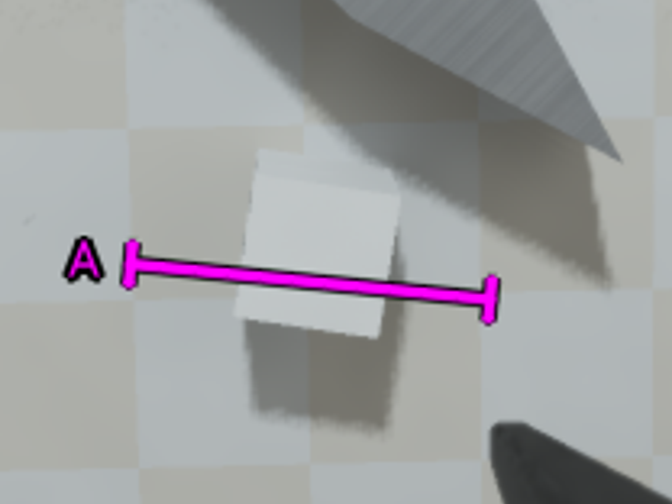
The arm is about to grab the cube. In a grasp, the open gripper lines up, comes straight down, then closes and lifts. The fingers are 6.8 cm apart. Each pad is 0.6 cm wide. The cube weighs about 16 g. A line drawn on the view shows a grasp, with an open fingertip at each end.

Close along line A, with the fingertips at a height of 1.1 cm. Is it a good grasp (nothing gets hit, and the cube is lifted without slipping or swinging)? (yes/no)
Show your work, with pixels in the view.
Open fingertips: [130, 264] and [490, 299]
Way in: clear.
The fingers overlap it by 1.5 cm from their tips.
Width at the pads: 2.5 cm
Once gripped, the pads press on it head-on.
Weight: about 16 g
Center of mass: [315, 238], 0.9 cm horizontally from the middle of where it's gripped
The pads can hold that.
Answer: yes
